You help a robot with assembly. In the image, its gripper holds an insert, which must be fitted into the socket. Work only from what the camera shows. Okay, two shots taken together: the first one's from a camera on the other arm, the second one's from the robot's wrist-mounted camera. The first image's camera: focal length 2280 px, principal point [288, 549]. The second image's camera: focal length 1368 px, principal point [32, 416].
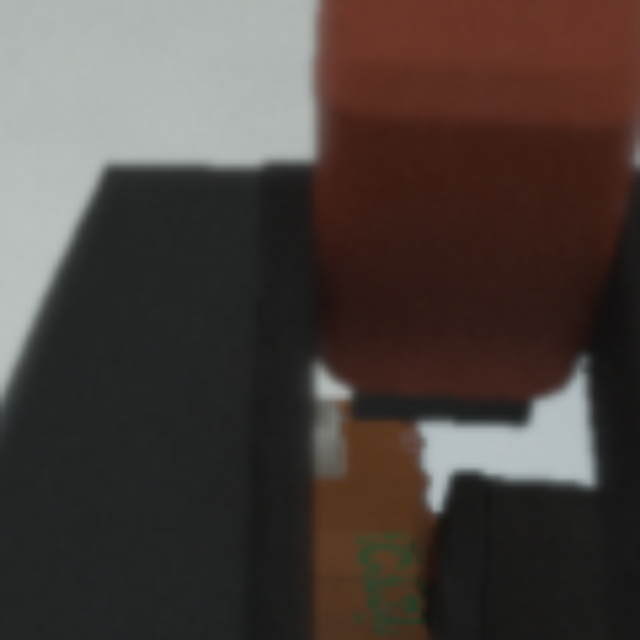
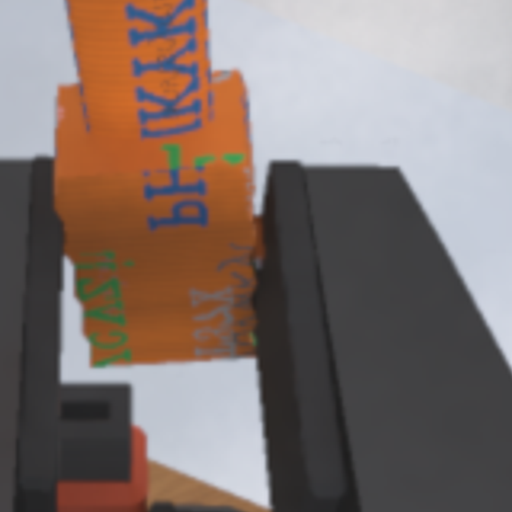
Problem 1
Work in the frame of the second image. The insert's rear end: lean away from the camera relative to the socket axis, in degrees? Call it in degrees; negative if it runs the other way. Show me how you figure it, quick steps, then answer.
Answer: If it were straight, the insert would be seen about 39° from end-on
It's seen about 32° from end-on
Its rear end leans 39 - 32 = 7° closer to the camera, so its tip points farther from the camera
Answer: -7

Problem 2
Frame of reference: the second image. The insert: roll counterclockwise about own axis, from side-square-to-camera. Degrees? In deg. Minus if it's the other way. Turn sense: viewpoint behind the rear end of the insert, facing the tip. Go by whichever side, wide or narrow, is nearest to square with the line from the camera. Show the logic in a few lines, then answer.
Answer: Across its tip, its midline runs from [145, 357] to [204, 353]
Square to the camera, that would run from [145, 358] to [204, 351]
So it's rolled about 4° clockwise
Answer: -4

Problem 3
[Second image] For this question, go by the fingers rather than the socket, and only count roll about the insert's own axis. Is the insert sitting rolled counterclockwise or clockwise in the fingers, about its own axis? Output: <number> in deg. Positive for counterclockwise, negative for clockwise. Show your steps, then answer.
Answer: Across its tip, its midline runs from [145, 357] to [204, 353]
Square in the fingers, that would run from [145, 356] to [204, 353]
So it's rolled about 1° counterclockwise
Answer: +1

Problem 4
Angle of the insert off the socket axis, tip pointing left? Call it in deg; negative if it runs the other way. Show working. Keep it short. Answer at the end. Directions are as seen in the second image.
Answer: Tip at [175, 355]
30 mm back along its center line: [145, 91]
If it were straight, that would be at [198, 45]
The difference has a component of 52.3 px left
At about 16.6 px/mm, that's 52.3 / 16.6 = 3.2 mm
Its rear end leans asin(3.2 / 30) = 6° that way, so its tip points right
Answer: -6

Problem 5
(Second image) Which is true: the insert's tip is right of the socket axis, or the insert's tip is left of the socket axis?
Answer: right

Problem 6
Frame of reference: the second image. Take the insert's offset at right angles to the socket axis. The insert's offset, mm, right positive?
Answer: 7.6 mm
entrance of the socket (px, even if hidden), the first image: [442, 368]
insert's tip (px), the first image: [289, 415]
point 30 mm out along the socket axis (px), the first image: [419, 550]
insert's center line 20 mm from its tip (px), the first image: [329, 572]
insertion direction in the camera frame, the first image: [-0.02, -0.29, -0.96]
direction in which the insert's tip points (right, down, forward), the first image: [-0.12, -0.42, -0.90]
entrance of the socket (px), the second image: [79, 409]
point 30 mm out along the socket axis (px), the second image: [76, 136]
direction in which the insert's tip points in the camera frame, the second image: [0.15, 0.49, 0.86]
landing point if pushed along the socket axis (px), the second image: [170, 410]
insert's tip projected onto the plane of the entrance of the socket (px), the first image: [287, 362]
